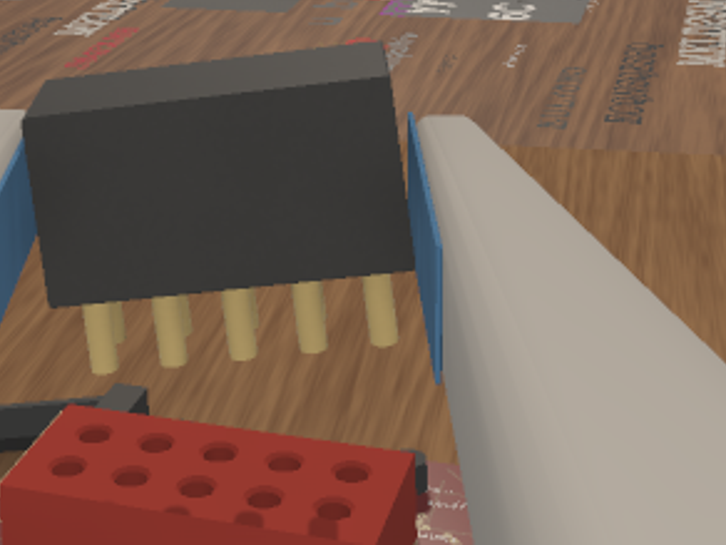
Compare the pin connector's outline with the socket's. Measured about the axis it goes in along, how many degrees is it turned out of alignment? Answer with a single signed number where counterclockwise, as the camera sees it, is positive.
+16 degrees

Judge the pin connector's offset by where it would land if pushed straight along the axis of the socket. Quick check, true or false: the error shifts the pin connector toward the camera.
False

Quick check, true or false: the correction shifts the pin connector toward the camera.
True

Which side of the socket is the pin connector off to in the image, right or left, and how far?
Right, 5 mm

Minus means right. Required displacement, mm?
5 mm

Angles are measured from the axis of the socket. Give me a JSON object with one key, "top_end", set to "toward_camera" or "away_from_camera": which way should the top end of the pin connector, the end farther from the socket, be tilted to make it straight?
{"top_end": "toward_camera"}

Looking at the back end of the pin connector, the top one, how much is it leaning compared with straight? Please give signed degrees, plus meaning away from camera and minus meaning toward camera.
+2°

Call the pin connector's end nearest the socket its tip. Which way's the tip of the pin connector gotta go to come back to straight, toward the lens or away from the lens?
Away

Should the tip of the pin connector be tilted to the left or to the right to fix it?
The tip should be tilted to the left.

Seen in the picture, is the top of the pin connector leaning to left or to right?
left

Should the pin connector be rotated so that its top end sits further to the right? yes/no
yes
